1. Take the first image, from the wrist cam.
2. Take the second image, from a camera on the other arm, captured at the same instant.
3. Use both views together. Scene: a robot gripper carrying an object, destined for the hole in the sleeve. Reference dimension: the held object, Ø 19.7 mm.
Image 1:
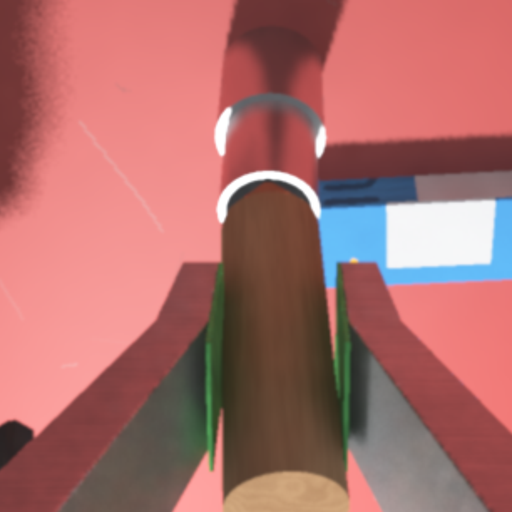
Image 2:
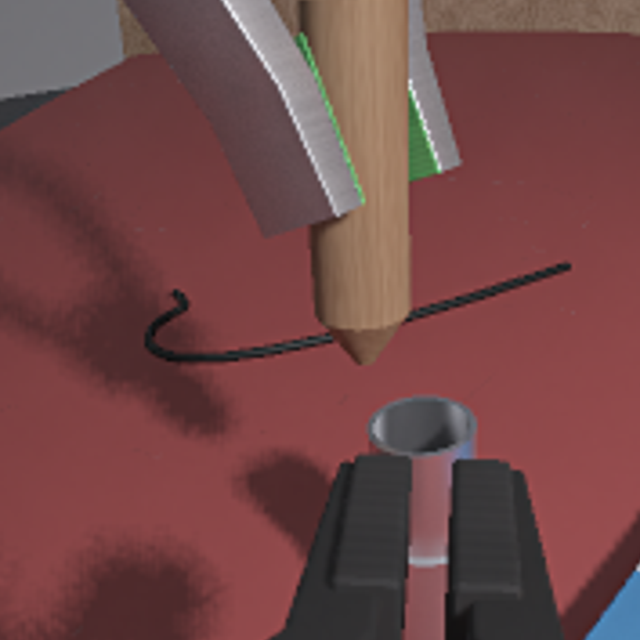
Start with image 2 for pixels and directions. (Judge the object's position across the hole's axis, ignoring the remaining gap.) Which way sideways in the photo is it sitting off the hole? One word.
left
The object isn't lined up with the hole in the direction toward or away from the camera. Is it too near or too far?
Too far
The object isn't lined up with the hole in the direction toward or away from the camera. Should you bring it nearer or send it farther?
Nearer
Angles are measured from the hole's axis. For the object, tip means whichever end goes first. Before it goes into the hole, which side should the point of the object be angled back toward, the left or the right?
It should be angled back toward the right.
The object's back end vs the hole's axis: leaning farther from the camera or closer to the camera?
Farther
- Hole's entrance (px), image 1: (268, 211)
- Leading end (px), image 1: (268, 190)
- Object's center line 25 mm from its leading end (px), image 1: (273, 275)
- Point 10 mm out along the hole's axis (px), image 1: (268, 241)
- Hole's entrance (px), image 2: (421, 425)
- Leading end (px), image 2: (364, 360)
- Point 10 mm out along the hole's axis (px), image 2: (419, 383)
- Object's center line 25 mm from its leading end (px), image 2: (359, 249)
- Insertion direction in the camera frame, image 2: [0.02, 0.80, 0.60]
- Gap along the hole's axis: 10.5 mm
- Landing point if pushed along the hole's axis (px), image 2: (368, 402)
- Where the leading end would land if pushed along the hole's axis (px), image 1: (268, 159)
